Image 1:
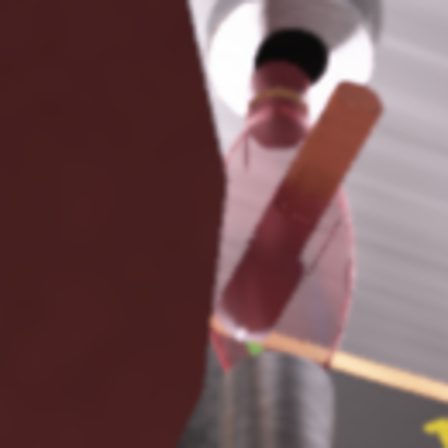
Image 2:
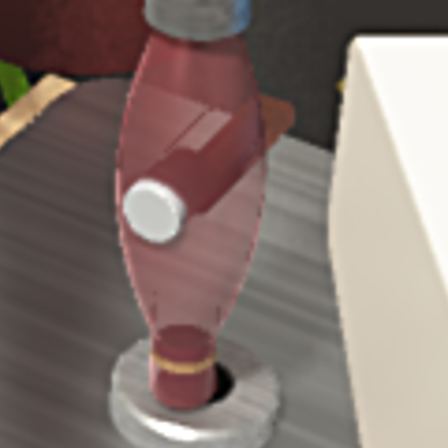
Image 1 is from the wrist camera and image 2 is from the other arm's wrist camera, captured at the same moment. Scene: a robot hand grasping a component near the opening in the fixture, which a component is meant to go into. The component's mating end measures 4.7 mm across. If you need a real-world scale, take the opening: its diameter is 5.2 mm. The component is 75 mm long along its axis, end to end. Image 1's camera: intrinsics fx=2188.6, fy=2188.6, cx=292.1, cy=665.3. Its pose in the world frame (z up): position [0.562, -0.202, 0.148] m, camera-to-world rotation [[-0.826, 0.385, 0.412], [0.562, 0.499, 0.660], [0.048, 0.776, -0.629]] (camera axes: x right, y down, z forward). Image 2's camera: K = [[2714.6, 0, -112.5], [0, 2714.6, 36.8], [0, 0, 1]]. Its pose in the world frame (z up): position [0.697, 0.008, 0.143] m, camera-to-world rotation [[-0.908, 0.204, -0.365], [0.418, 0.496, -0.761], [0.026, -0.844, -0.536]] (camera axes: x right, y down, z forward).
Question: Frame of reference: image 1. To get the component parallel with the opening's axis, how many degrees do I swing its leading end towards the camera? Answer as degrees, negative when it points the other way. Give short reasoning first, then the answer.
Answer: If it were straight, the component would be seen about 36° from end-on
It's seen about 35° from end-on
Its tail end leans 36 - 35 = 1° towards the camera, so its leading end points away from the camera
Answer: 1
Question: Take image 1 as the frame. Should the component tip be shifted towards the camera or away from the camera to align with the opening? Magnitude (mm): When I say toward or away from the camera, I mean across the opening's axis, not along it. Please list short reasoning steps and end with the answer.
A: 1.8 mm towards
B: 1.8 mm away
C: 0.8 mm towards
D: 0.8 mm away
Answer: Image 1: leading end at (278, 88), opening at (291, 61)
Image 2: leading end at (181, 389), opening at (195, 380)
Let g be the gap along the axis, d the offset away from image 1's camera, and s the offset to the right in image 1
s ≈ -1.1 mm
In image 1 it looks 1.8 mm out along the axis: 0.58 g + 0.81 d = 1.8
In image 2 it looks -0.8 mm out along the axis: 0.78 g - 0.63 d + 0.04 s = -0.8
Solving: g = 0.5 mm, d = 1.8 mm
Answer: A
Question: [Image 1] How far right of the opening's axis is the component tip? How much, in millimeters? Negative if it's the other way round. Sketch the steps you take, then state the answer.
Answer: Leading end at (278, 88), opening at (291, 61)
Gap along the axis ≈ 0.5 mm
Pushed straight in, it lands at (278, 83)
Its miss has a component of 14.9 px left
Scale that way ≈ 14.04 px/mm
Offset = 14.9 / 14.04 = 1.1 mm
Answer: -1.1
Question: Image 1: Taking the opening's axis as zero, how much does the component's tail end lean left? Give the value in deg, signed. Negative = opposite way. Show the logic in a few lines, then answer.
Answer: Leading end at (278, 88)
30 mm back along its center line: (276, 375)
If it were straight, that would be at (299, 379)
The difference has a component of 23.0 px left
At about 15.94 px/mm, that's 23.0 / 15.94 = 1.4 mm
Its tail end leans asin(1.4 / 30) = 3° that way, so its leading end points right
Answer: 3
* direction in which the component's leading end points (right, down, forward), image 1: [0.00, -0.77, 0.64]
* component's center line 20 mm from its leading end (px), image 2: (191, 159)
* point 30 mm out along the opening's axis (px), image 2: (234, 32)
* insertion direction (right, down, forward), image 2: [-0.03, 0.84, 0.54]
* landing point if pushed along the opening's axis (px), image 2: (180, 395)
